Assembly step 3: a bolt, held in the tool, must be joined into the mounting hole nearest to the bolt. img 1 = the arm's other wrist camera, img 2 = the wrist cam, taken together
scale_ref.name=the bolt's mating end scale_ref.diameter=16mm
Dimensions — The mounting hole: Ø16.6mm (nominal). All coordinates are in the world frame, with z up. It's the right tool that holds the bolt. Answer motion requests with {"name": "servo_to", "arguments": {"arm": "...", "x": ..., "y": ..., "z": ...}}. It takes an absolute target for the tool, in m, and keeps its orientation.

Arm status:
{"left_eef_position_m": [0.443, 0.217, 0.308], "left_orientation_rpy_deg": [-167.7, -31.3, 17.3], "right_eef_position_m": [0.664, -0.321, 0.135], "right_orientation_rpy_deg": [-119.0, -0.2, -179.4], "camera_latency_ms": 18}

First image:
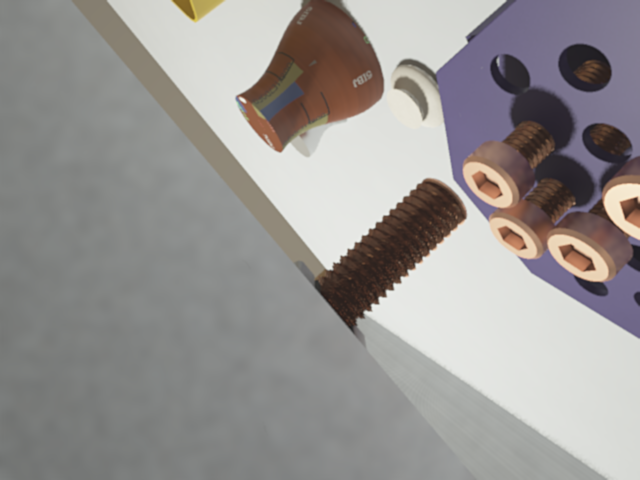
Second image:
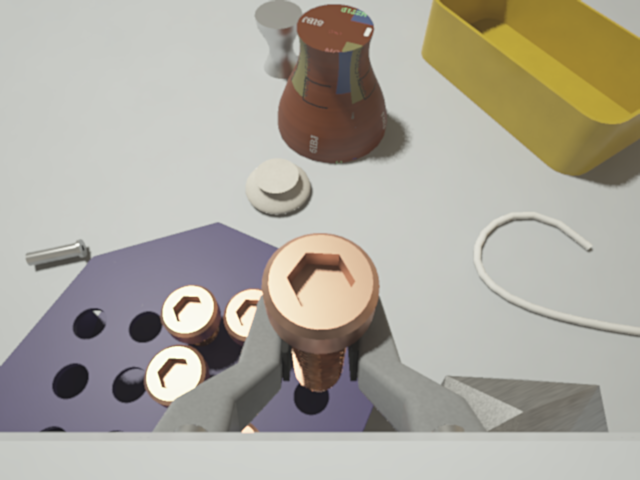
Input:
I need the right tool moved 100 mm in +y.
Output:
{"name": "servo_to", "arguments": {"arm": "right", "x": 0.664, "y": -0.221, "z": 0.135}}
